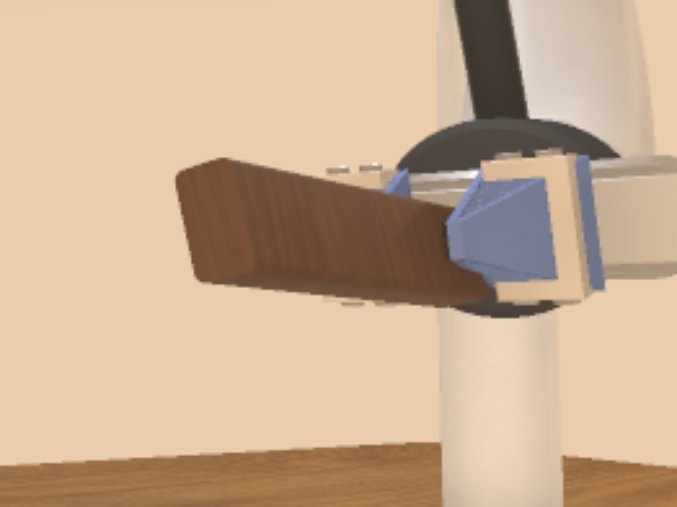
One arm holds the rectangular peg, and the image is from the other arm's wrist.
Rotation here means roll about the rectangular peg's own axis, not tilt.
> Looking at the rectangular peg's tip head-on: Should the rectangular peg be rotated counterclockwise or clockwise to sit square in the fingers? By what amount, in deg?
10° clockwise

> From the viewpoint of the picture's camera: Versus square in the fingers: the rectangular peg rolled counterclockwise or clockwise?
Counterclockwise

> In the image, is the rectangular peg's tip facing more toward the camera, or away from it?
Toward

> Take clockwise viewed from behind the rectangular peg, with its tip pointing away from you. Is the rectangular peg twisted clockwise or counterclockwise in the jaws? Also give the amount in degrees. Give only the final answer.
10° clockwise

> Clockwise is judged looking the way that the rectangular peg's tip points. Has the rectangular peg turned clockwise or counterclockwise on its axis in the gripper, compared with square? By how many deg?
10° clockwise
